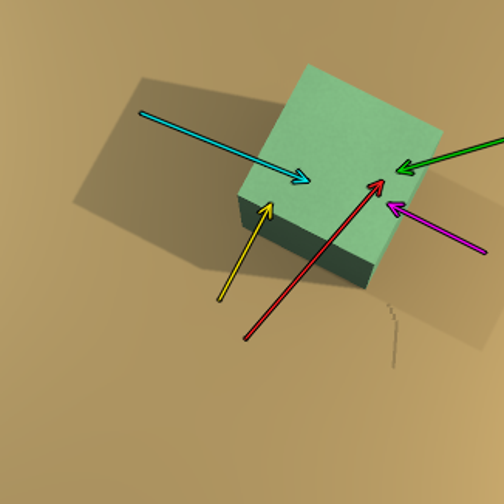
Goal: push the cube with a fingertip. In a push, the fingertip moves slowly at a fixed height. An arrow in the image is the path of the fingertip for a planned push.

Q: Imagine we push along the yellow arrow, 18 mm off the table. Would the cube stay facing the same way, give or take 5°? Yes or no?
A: No
